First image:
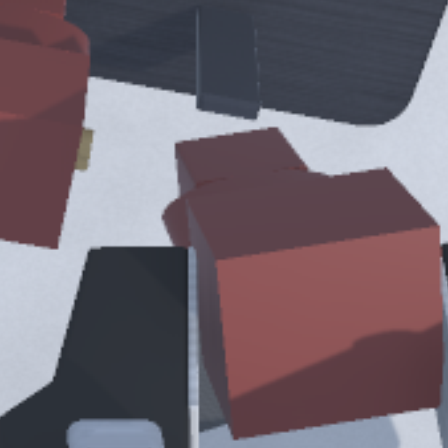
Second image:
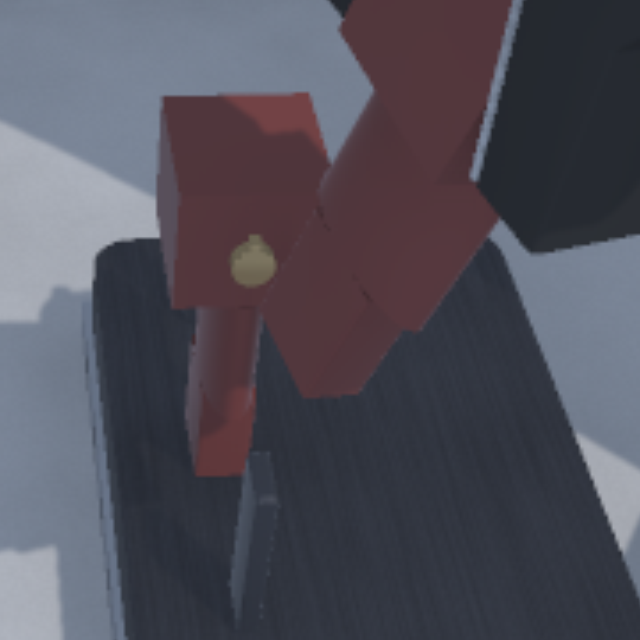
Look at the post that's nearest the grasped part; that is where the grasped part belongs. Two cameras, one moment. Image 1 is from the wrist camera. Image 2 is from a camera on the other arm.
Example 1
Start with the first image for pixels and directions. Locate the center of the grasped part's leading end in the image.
[228, 162]
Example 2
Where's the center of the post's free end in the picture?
[228, 109]
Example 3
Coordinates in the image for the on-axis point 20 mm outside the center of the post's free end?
[233, 206]
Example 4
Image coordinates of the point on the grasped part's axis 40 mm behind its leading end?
[317, 308]
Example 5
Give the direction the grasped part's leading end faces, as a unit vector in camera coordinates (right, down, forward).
[-0.09, -0.40, 0.91]
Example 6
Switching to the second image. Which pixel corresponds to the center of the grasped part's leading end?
[307, 352]
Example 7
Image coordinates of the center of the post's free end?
[263, 473]
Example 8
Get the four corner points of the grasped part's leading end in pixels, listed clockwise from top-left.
[255, 308], [311, 306], [359, 396], [302, 400]
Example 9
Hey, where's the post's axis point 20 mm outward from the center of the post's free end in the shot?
[283, 328]
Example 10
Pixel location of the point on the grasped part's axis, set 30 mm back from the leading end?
[459, 113]
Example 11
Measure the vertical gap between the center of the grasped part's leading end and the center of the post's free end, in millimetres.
15.9 mm
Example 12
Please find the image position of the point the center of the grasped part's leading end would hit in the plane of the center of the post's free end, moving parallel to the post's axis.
[288, 464]
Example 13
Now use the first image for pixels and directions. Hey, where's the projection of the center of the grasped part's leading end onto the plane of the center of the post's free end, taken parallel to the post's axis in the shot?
[225, 87]
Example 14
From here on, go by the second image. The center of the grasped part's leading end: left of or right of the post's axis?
right
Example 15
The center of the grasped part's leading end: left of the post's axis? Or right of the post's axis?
right
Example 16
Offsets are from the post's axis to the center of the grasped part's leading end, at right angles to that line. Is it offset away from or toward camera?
Away
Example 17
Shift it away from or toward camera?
Toward
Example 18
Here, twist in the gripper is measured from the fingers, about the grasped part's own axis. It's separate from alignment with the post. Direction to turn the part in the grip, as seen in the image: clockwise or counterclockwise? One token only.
clockwise
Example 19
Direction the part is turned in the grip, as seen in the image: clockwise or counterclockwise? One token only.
counterclockwise
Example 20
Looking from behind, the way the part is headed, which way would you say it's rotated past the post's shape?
Counterclockwise.
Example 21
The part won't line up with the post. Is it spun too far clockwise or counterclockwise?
It's spun 17° too far counterclockwise.
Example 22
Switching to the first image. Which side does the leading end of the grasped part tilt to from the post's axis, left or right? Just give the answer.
left
